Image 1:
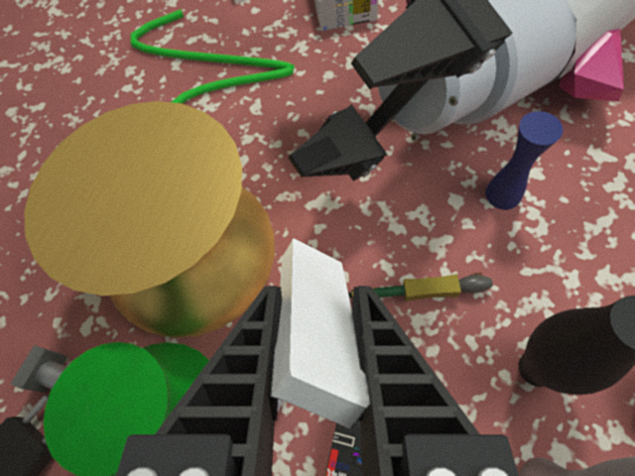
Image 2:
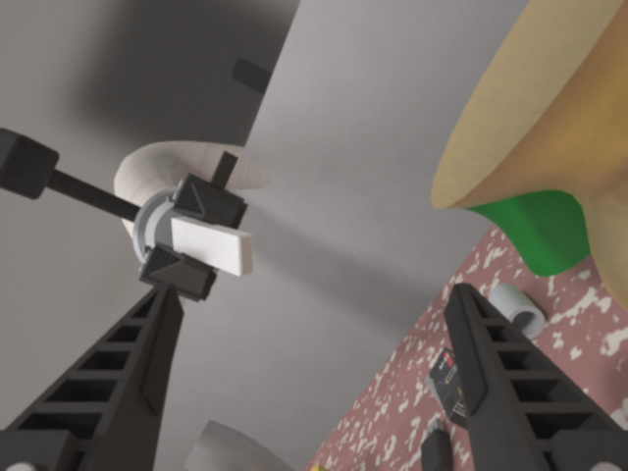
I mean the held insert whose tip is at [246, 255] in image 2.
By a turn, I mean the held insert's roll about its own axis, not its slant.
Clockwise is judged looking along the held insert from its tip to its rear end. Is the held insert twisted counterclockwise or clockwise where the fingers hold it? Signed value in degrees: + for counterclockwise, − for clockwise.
30
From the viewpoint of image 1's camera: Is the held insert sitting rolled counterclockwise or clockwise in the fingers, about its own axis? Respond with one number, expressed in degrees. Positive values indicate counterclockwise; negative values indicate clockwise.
-30
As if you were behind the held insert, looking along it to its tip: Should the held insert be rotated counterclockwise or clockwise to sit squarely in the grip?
counterclockwise
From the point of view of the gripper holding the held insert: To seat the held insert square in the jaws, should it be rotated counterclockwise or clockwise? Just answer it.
counterclockwise
